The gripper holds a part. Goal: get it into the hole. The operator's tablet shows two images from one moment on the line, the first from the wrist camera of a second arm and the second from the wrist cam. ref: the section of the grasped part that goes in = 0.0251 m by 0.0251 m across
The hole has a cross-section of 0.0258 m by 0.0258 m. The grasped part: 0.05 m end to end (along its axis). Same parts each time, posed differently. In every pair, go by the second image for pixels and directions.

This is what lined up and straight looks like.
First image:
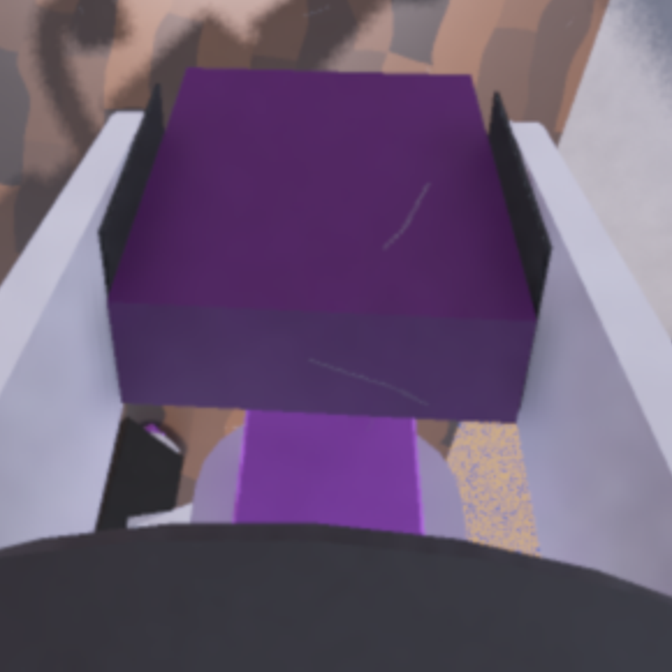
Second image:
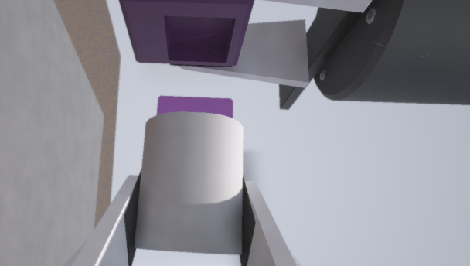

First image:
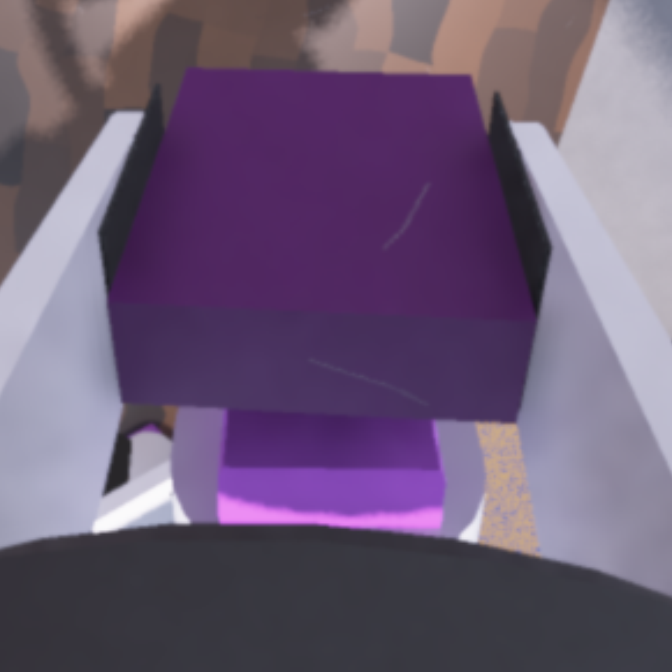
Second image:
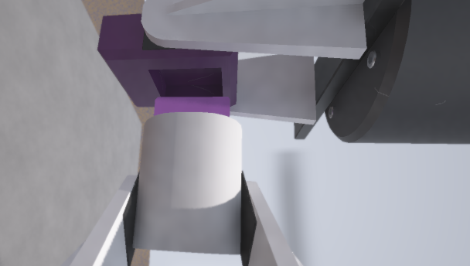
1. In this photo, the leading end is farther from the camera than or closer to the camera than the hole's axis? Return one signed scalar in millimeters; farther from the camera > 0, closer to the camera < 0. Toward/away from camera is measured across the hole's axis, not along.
-1.1

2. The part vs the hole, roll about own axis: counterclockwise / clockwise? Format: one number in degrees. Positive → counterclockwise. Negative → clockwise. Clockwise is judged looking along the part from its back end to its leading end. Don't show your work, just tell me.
-3.1

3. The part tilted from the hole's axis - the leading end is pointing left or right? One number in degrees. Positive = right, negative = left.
-1.3

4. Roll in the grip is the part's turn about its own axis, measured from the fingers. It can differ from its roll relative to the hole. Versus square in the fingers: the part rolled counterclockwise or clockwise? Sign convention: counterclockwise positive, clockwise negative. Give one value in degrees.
+5.2
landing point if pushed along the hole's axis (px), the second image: [196, 87]
